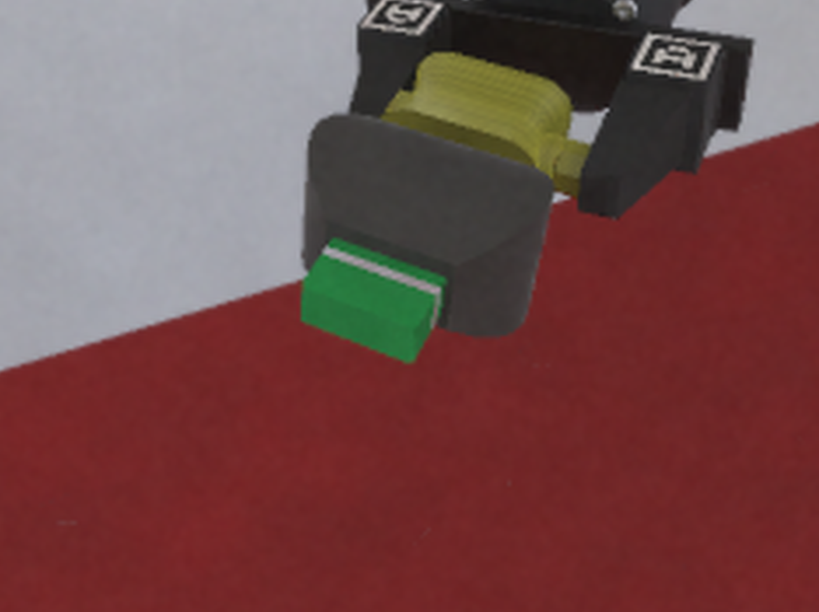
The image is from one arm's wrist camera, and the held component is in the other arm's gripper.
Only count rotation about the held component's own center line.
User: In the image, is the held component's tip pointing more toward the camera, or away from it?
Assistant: Toward
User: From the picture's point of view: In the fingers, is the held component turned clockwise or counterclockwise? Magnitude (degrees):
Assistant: Clockwise, 7°
